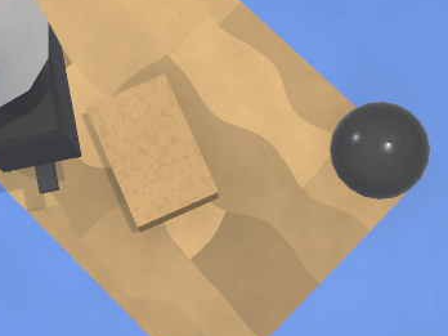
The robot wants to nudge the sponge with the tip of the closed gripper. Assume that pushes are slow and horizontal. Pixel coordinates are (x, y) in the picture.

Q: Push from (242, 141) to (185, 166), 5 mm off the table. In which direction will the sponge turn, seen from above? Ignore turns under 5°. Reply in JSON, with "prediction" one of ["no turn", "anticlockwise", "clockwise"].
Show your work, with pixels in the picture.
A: In the picture, it goes mostly left.
The center of mass is at (152, 153).
The push's line passes below the center of mass.
Pushing left, below the center of mass, turns it clockwise.
Answer: {"prediction": "clockwise"}
